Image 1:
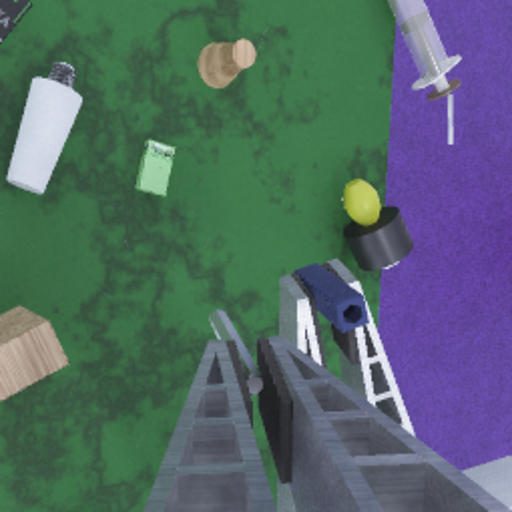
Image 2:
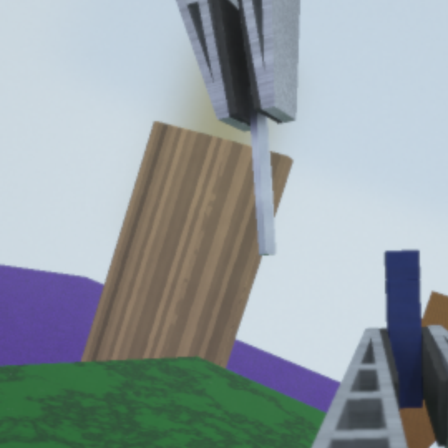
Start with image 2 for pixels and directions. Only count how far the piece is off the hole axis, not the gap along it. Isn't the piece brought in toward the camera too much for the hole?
No
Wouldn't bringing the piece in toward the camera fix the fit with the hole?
Yes
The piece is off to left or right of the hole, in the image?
Left
